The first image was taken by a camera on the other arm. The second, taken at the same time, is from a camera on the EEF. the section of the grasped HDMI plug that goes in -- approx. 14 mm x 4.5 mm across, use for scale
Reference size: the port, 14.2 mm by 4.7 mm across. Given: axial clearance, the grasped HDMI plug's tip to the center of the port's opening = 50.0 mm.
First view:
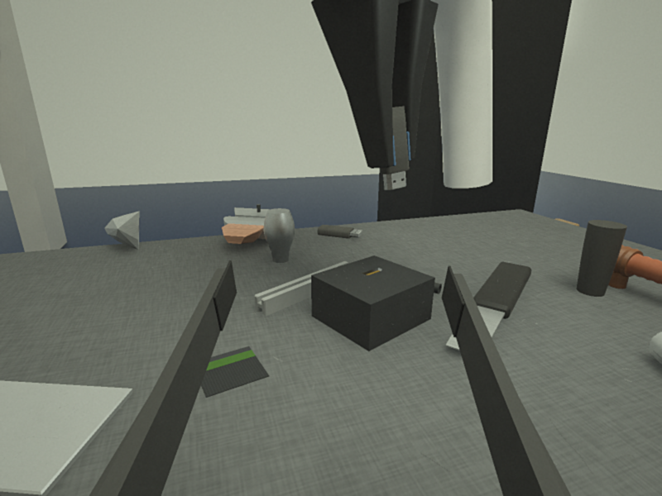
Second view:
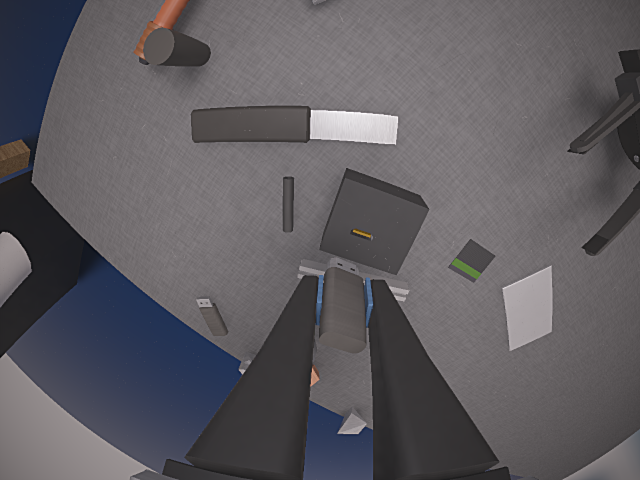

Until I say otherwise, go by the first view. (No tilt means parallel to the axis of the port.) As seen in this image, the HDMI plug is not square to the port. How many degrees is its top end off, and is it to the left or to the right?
8 degrees, to the left
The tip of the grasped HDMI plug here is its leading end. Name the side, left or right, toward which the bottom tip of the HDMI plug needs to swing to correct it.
left
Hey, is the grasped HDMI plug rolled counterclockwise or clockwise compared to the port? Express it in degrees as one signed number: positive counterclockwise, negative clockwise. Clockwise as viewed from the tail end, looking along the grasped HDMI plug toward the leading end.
-8
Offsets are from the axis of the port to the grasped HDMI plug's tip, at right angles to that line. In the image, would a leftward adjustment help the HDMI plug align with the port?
Yes
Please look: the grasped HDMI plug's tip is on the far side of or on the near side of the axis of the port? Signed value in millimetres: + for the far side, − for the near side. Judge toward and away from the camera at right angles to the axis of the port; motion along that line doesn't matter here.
5.3
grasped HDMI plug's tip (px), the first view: (396, 187)
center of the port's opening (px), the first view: (373, 271)
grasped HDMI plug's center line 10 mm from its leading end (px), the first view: (395, 170)
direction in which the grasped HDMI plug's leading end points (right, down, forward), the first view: [0.13, 0.95, 0.30]
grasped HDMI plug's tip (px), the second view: (344, 264)
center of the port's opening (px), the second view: (362, 234)
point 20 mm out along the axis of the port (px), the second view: (362, 249)
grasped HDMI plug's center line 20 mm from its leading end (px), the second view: (343, 296)
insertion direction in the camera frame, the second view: [0.11, -0.44, 0.89]
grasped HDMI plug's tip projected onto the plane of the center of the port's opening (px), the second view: (347, 221)
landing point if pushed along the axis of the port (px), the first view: (391, 269)
